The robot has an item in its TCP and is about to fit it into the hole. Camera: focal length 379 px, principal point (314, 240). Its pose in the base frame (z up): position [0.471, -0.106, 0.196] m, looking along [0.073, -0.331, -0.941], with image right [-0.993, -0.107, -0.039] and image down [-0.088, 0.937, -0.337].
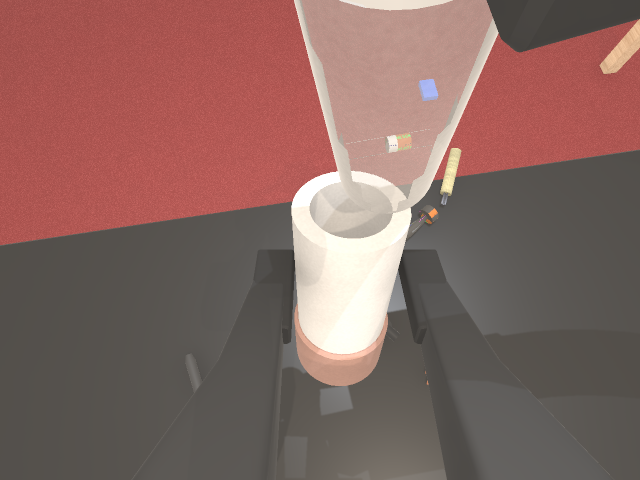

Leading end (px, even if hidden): (385, 170)
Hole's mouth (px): (350, 207)
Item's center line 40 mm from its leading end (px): (396, 33)
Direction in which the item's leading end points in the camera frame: [0.15, 0.18, 0.97]
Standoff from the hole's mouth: 14.5 mm
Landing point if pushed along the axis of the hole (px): (377, 219)

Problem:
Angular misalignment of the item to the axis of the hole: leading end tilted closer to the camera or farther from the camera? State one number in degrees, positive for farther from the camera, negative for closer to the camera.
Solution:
+32

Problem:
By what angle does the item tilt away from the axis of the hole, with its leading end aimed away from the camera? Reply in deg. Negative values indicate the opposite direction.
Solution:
+32

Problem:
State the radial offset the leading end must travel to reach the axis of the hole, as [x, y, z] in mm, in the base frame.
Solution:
[6.4, -3.0, -1.3]

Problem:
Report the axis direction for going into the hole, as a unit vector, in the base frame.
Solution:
[-0.01, 0.38, -0.93]

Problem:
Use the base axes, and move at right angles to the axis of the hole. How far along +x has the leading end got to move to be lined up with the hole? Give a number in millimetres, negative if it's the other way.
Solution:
+6.4

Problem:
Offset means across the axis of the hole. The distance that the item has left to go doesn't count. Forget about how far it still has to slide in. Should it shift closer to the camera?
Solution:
No

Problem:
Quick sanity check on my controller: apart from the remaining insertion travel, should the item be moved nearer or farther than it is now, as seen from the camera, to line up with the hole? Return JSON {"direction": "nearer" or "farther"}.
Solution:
{"direction": "farther"}
